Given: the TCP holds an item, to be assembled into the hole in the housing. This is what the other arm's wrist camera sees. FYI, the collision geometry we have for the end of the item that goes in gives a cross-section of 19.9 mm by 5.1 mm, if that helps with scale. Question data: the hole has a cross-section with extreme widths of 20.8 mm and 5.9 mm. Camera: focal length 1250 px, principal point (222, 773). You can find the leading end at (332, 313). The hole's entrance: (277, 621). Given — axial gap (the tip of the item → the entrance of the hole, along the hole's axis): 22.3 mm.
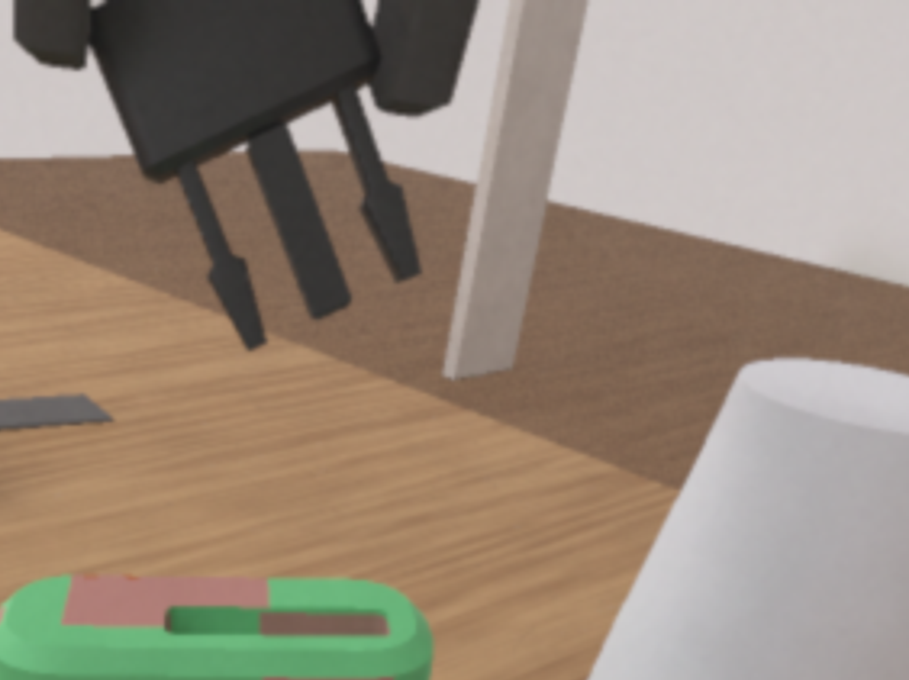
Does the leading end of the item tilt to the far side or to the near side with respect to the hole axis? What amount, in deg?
Near side, 12°
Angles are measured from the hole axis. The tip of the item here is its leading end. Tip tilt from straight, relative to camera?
12° toward the camera.
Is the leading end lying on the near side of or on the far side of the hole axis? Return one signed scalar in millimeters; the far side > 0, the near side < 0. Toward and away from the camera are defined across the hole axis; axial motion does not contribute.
22.7
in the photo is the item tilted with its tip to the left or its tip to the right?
right
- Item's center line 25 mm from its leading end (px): (231, 46)
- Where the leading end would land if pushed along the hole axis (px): (319, 529)
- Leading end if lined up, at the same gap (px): (288, 377)
